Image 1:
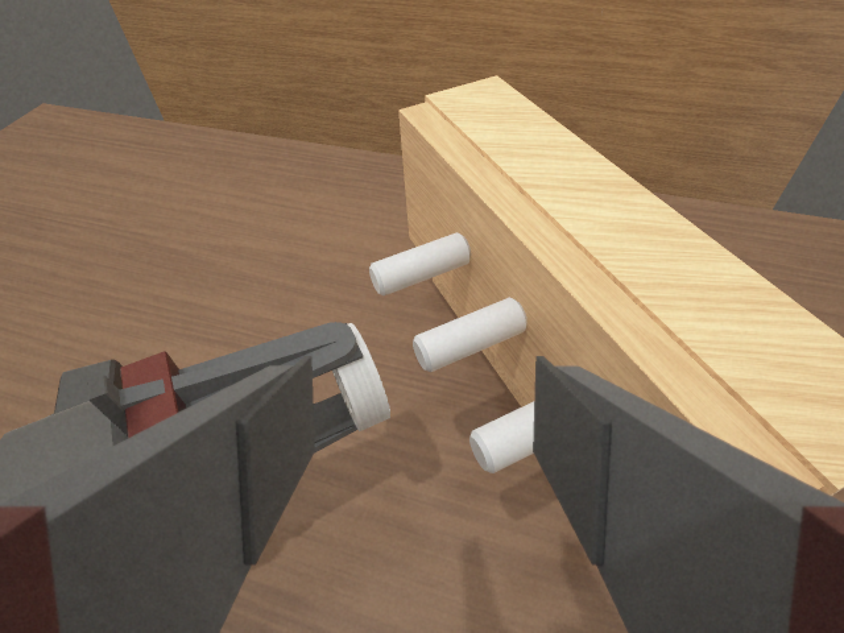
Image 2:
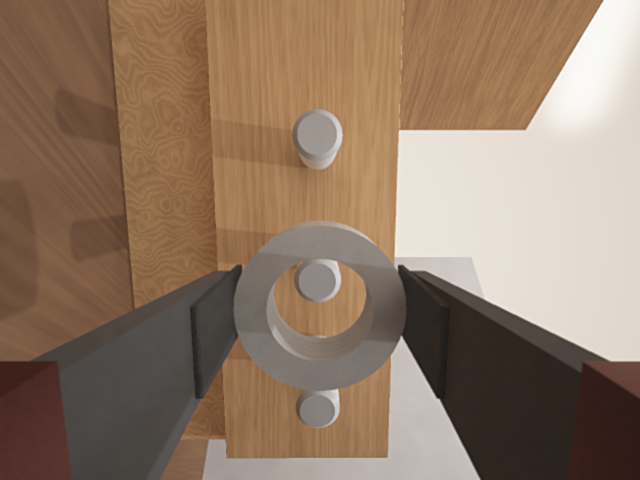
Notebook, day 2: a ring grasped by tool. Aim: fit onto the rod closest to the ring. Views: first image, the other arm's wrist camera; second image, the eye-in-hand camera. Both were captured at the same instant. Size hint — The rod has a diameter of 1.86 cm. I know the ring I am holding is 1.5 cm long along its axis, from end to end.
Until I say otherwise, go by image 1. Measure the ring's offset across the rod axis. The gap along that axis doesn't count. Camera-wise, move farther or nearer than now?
Nearer
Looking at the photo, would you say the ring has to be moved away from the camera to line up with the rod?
No
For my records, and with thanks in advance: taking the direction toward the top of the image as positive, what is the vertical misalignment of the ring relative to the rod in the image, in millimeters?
+2.5 mm
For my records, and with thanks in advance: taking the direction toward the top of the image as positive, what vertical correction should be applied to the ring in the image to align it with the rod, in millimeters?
-2.5 mm
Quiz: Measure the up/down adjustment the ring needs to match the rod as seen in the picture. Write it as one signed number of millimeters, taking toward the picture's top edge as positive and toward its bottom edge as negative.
-2.5 mm
